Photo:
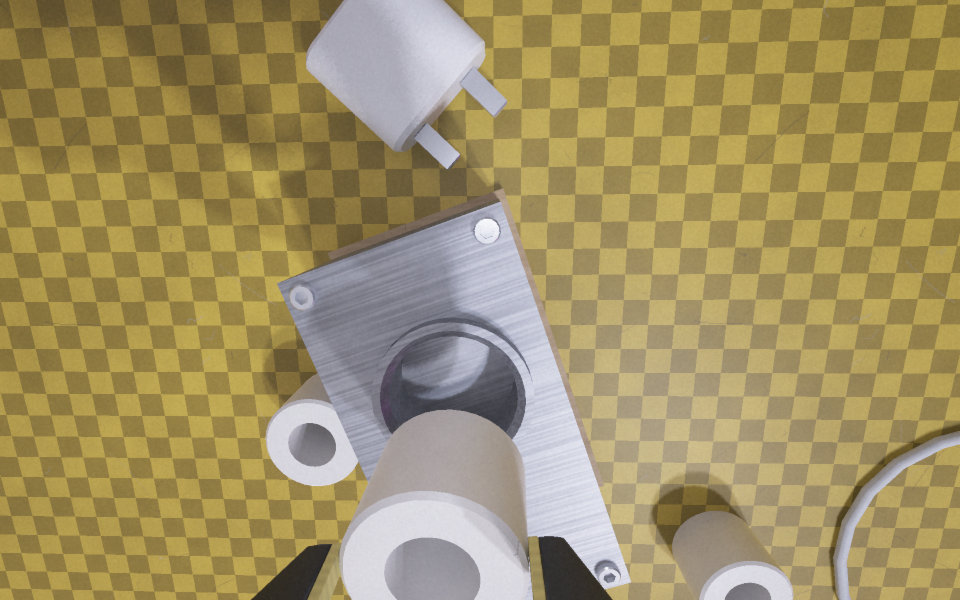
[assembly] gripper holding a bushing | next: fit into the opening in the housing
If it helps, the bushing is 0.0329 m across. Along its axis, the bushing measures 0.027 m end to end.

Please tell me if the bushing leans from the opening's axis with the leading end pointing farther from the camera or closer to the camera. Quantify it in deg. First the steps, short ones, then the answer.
Leading end at (452, 475)
20 mm back along its center line: (438, 545)
If it were straight, that would be at (442, 540)
The difference has a component of 5.1 px farther from the camera
At about 4.65 px/mm, that's 5.1 / 4.65 = 1.1 mm
Its rear end leans asin(1.1 / 20) = 3° that way, so its leading end points closer to the camera
So: Closer, 3°

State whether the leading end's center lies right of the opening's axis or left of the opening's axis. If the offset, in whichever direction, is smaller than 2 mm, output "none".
Right

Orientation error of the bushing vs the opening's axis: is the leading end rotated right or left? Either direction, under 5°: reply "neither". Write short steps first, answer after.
Leading end at (452, 475)
20 mm back along its center line: (438, 545)
If it were straight, that would be at (442, 540)
The difference has a component of 3.6 px left
At about 5.46 px/mm, that's 3.6 / 5.46 = 0.7 mm
Its rear end leans asin(0.7 / 20) = 2° that way, so its leading end points right
So: neither

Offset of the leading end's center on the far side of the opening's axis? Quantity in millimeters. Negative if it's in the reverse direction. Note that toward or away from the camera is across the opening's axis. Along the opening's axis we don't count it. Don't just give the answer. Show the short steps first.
Leading end at (452, 475), opening at (452, 401)
Gap along the axis ≈ 18.3 mm
Pushed straight in, it lands at (457, 433)
Its miss has a component of 30.9 px farther from the camera
Scale that way ≈ 3.49 px/mm
Offset = 30.9 / 3.49 = 8.9 mm
So: +8.9
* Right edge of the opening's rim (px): (517, 411)
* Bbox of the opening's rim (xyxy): [387, 338, 517, 459]
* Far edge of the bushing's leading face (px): (442, 533)
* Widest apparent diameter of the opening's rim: 130 px
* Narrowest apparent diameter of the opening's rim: 120 px
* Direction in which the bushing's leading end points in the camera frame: [0.08, -0.27, 0.96]
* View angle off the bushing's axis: 38°
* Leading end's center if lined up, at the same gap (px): (445, 438)
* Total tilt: 4°
